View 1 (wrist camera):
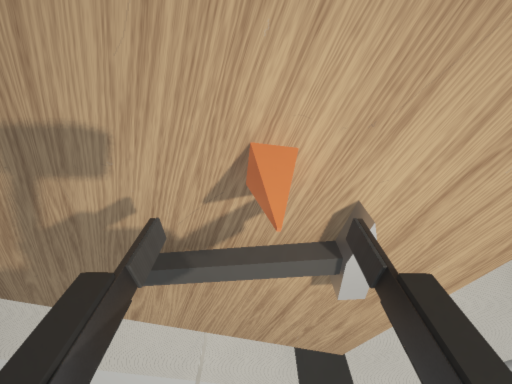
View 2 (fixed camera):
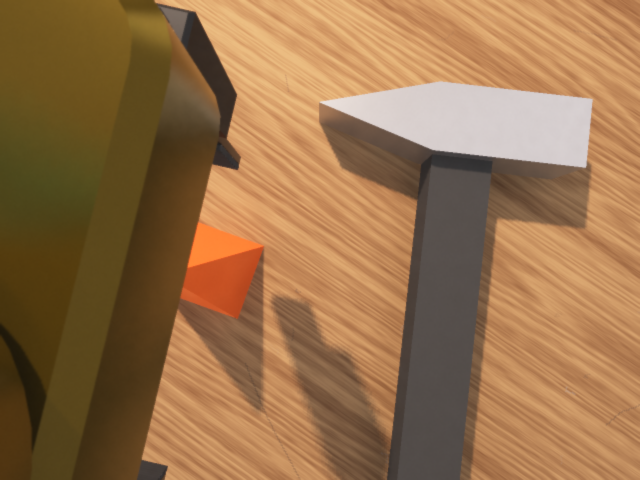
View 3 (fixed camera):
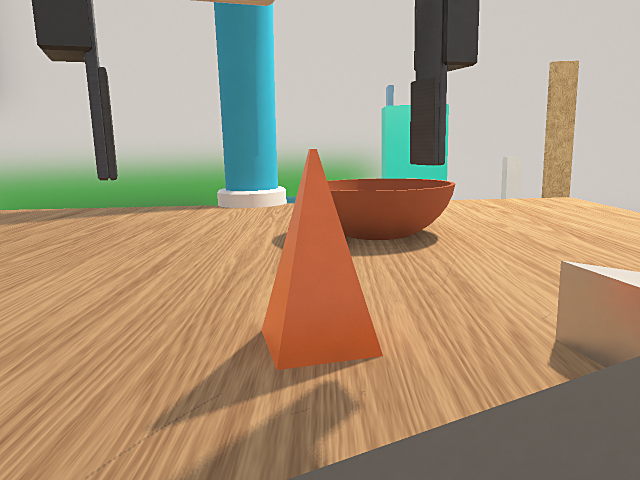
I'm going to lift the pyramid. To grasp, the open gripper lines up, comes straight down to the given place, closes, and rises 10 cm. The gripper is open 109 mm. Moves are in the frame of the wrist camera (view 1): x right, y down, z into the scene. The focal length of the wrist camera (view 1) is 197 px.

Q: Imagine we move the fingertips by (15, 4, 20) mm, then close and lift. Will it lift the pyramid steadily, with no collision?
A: No.
